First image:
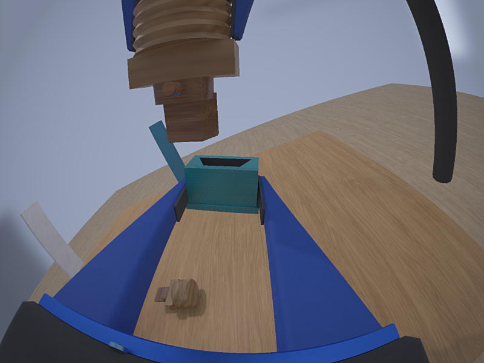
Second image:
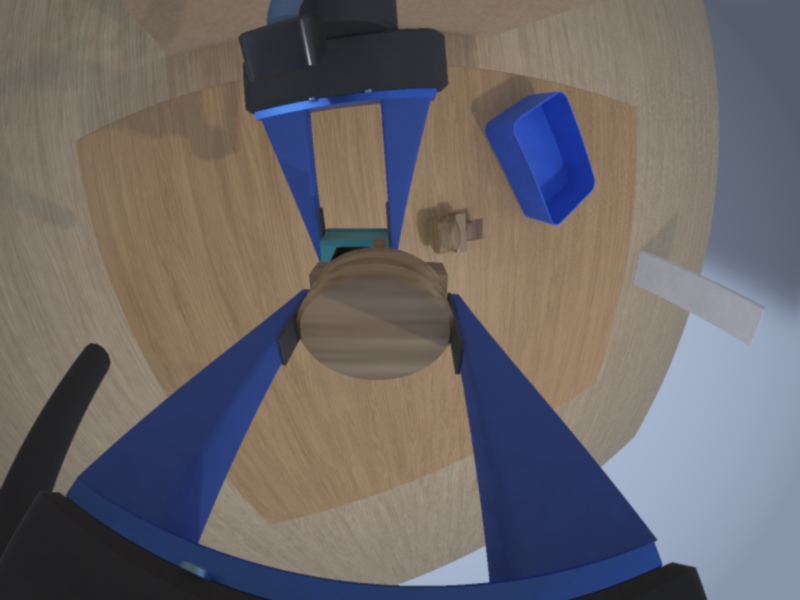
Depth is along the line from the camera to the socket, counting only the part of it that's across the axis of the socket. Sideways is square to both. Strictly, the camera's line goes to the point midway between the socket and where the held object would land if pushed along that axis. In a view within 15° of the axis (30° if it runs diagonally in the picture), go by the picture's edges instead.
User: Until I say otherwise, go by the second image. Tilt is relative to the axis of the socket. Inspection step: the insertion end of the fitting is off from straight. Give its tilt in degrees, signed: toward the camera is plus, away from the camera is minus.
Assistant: -1.6°
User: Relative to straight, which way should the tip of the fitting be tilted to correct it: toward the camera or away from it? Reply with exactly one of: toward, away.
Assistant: toward
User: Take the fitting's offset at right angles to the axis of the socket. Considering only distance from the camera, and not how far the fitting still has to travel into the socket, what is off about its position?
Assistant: It is too close to the camera
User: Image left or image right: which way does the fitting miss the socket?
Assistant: Image right
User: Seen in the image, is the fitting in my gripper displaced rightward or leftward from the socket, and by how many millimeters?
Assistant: Rightward, 16.7 mm
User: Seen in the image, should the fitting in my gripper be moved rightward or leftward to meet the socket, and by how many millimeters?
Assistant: Leftward, 16.7 mm
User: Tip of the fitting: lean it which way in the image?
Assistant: Right
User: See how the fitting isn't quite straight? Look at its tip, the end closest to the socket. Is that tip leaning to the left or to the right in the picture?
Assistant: Left
